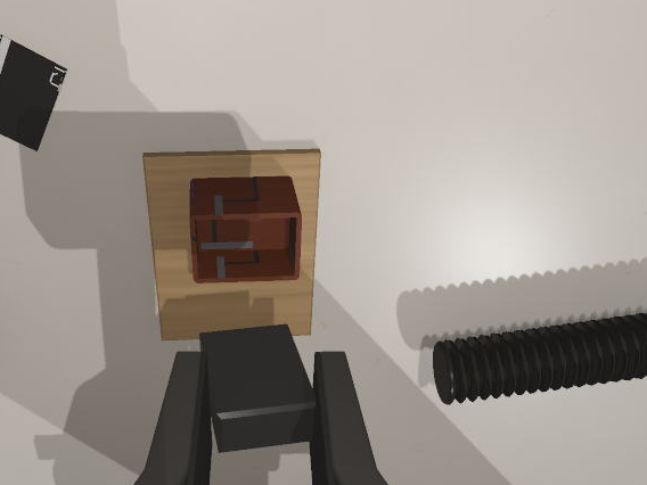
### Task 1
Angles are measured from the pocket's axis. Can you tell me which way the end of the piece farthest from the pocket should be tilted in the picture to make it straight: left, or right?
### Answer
Left
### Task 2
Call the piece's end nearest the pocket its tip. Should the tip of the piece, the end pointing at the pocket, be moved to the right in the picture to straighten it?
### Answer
Yes
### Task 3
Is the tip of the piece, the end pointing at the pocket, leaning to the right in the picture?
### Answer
No
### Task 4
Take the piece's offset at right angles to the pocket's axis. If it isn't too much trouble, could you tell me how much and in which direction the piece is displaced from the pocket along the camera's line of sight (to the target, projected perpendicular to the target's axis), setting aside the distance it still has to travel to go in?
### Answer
2.9 mm away from the camera
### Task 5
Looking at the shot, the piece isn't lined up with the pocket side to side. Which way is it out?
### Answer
Left
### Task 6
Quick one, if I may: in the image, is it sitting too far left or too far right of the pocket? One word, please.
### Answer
left
